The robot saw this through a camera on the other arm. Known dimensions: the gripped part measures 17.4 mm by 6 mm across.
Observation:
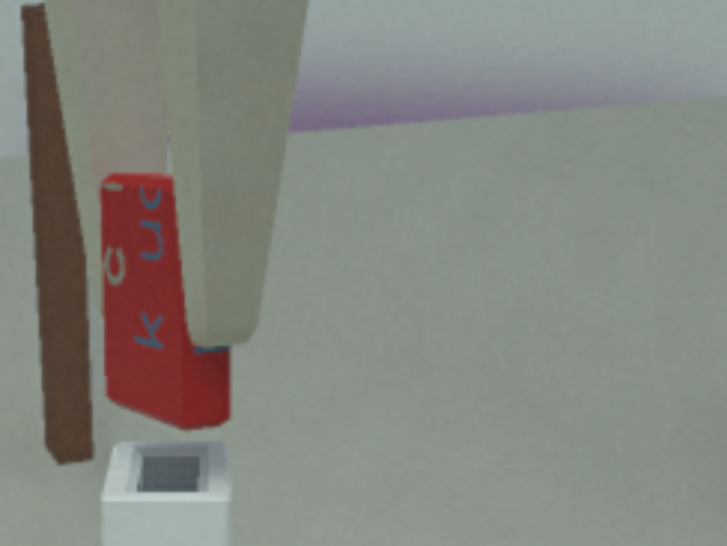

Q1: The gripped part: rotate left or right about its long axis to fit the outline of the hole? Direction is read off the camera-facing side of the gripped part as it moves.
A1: Left

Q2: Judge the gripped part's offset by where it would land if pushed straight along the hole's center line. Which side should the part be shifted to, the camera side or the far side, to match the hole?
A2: The far side, 3 mm.

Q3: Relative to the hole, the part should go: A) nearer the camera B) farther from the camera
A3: B

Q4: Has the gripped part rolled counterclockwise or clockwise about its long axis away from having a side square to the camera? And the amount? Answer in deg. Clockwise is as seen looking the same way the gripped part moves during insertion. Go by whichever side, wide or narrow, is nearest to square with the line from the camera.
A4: 29 deg counterclockwise

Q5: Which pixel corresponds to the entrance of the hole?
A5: (168, 467)

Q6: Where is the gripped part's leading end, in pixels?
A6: (166, 415)

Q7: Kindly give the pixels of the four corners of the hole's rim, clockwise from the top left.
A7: (142, 448), (199, 448), (198, 489), (135, 489)

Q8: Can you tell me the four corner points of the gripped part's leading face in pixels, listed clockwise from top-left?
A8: (117, 405), (148, 401), (218, 426), (185, 431)

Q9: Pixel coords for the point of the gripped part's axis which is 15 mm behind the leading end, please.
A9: (164, 276)

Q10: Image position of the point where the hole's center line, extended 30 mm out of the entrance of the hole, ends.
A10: (166, 193)

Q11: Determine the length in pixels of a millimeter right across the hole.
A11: 8.7

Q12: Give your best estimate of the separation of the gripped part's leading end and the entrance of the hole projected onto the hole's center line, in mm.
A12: 7

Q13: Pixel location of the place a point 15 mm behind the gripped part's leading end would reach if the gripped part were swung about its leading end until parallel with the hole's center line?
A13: (164, 276)

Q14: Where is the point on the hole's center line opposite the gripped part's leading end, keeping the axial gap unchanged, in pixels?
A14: (168, 409)

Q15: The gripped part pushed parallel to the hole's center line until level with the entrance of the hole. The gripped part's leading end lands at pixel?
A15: (166, 474)
